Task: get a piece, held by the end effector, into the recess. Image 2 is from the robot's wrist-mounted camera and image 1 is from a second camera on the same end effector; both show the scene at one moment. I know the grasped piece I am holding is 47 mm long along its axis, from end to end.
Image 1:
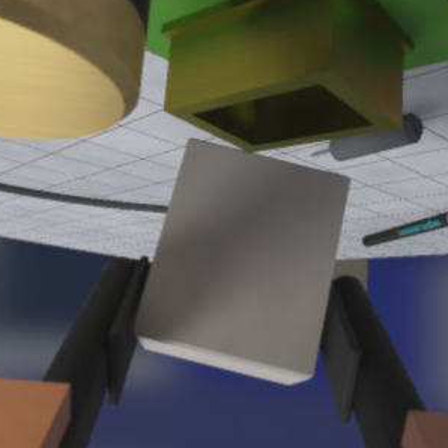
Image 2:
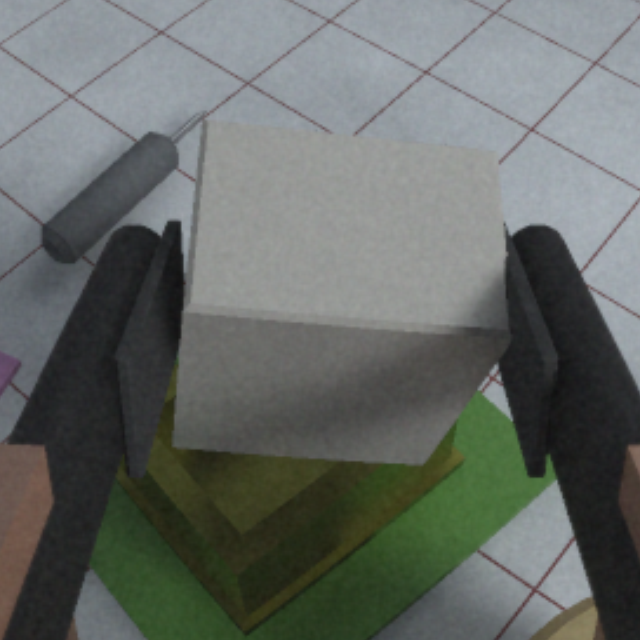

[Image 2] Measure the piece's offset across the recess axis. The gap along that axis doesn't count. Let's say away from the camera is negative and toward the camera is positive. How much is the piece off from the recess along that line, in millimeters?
+4.3 mm

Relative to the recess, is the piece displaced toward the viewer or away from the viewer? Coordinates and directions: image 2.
Toward the viewer

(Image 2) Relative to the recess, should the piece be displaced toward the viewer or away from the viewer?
Away from the viewer

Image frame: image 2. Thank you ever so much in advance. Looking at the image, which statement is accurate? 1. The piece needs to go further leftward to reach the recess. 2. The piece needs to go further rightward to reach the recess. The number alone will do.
1

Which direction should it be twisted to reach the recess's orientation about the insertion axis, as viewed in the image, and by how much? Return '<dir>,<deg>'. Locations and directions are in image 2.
counterclockwise,40.8

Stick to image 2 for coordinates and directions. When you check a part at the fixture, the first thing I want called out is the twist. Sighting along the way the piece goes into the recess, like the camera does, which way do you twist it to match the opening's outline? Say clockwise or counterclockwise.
counterclockwise

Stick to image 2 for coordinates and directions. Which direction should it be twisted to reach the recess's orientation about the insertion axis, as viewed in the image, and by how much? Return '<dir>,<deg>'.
counterclockwise,40.8

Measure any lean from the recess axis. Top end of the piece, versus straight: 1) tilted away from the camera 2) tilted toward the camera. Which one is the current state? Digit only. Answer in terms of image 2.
2

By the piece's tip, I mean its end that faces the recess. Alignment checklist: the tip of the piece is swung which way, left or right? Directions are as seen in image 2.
left

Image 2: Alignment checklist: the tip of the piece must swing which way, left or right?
right

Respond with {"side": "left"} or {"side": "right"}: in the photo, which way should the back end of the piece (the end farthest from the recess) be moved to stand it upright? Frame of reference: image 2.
{"side": "left"}
